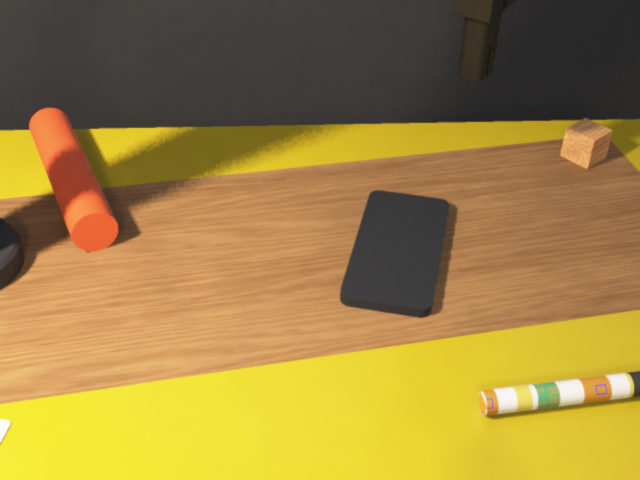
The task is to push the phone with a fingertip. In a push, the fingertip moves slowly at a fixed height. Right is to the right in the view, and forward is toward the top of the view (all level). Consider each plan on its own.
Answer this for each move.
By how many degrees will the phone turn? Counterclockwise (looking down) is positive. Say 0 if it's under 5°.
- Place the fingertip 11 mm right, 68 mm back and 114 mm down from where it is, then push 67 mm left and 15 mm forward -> 30
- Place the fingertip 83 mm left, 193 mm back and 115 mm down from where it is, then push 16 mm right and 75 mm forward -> 0
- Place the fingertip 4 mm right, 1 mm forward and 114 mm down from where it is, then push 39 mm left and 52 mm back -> 0
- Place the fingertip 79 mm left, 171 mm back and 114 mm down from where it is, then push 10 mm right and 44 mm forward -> 0
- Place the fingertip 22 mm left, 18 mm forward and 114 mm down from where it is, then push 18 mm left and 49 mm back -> 0
